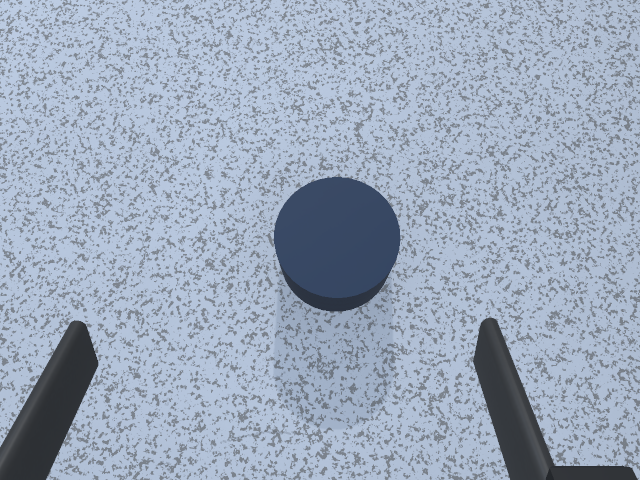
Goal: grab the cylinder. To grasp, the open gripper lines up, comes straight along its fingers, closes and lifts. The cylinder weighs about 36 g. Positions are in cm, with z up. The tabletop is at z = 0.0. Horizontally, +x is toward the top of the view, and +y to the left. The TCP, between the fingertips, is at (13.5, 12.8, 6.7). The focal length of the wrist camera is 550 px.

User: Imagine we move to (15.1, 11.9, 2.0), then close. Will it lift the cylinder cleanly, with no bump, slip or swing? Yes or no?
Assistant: No

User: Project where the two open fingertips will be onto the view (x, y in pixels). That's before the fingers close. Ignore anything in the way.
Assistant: (182, 311) and (464, 309)

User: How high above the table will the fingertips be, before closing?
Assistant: 2.0 cm

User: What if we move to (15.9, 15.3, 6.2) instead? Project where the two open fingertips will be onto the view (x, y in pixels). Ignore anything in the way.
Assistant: (19, 257) and (371, 255)

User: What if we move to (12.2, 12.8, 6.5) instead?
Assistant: (90, 396) and (478, 394)

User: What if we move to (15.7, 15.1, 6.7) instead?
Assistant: (15, 257) and (381, 255)
